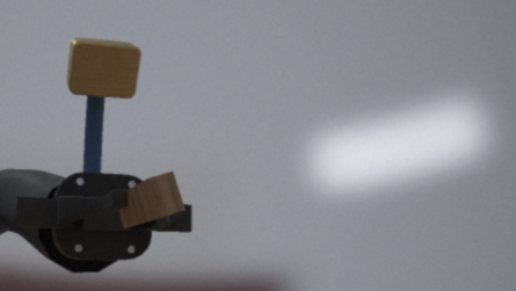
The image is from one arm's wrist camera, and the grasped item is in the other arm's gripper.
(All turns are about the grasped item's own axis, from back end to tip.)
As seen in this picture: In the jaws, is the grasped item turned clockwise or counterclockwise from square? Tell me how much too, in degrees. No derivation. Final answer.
counterclockwise, 19°
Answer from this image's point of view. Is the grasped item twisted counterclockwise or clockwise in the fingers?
counterclockwise
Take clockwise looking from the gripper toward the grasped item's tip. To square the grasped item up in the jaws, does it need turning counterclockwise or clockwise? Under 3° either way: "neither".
counterclockwise
